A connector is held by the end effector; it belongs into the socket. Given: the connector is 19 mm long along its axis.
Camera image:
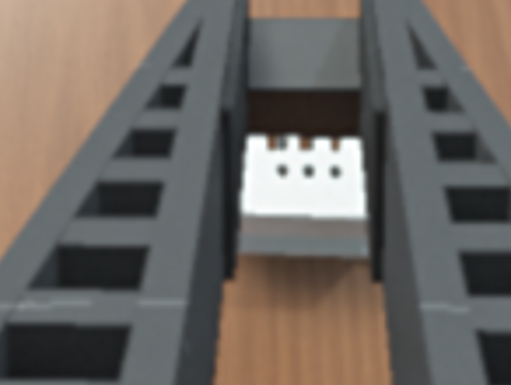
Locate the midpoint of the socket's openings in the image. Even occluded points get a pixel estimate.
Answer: (309, 158)

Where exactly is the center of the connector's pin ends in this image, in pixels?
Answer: (303, 131)

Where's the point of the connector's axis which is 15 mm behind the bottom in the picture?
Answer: (303, 72)

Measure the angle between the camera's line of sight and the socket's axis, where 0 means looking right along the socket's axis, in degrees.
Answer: 19.9°

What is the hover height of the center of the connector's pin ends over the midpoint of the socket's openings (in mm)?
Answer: 25 mm

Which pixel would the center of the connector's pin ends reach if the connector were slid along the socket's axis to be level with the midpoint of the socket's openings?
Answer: (293, 204)

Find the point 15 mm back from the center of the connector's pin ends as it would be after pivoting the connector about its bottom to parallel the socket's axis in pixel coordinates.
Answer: (311, 77)

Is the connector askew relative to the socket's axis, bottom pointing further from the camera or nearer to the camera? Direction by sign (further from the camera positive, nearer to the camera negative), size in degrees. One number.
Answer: -1.4

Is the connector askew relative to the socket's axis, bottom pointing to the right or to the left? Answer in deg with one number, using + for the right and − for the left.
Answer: 3.2

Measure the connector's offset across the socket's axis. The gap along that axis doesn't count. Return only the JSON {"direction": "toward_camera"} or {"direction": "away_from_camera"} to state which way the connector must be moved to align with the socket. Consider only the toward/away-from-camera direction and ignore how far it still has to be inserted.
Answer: {"direction": "away_from_camera"}

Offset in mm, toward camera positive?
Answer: 6 mm

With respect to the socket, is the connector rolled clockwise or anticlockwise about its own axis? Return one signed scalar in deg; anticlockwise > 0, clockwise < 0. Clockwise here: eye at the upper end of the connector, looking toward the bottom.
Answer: 0.0
